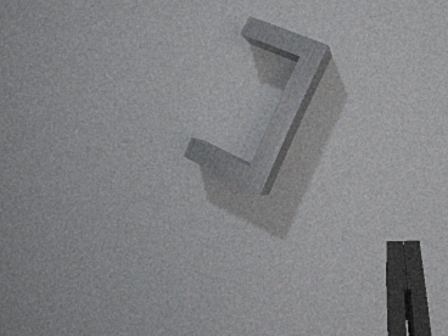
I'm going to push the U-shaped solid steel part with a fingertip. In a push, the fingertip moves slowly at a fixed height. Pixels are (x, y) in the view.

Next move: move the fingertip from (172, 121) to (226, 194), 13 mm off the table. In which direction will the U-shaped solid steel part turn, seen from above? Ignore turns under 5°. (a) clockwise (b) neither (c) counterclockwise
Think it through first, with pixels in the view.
In the view, it goes mostly down.
The center of mass is at (268, 109).
The push's line passes left of the center of mass.
Pushing down, left of the center of mass, turns it counterclockwise.
Answer: c
